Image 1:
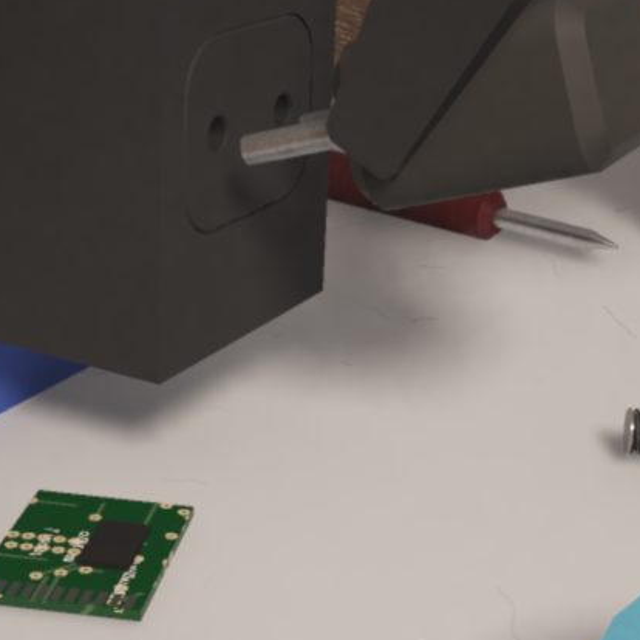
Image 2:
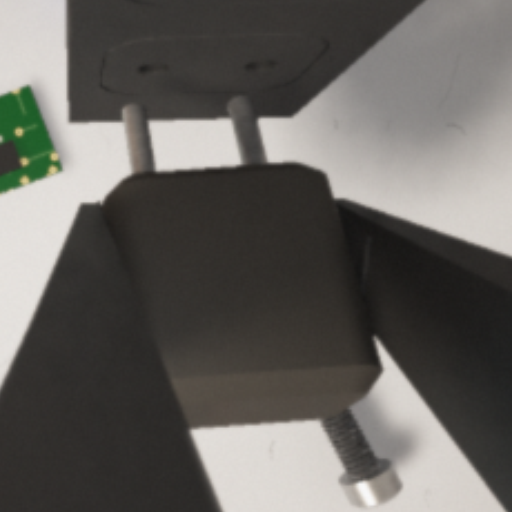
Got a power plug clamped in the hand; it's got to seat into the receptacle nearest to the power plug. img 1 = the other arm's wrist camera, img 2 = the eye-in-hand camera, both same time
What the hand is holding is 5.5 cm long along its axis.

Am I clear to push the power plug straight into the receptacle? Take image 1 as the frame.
Not yet. Tilt the power plug's back end 20 degrees down in the image, pivoting on its tip. Move the power plug 2.0 mm up in the image and 3.2 mm farther from the camera. Then guide it straight in.
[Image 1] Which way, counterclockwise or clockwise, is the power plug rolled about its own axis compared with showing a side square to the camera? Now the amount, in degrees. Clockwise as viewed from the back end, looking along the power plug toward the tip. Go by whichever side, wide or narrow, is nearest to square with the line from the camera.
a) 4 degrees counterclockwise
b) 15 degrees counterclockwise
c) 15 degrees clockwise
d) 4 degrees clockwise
a
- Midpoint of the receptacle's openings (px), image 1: [251, 121]
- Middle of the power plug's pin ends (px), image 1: [275, 139]
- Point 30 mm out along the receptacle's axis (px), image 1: [429, 155]
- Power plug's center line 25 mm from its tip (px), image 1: [425, 108]
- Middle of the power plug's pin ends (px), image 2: [186, 104]
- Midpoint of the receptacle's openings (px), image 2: [206, 67]
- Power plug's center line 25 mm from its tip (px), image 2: [211, 228]
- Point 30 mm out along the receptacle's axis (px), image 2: [214, 234]
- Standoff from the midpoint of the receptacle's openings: 6.3 mm
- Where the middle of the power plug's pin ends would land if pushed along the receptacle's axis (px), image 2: [185, 70]
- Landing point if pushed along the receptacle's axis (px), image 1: [238, 132]
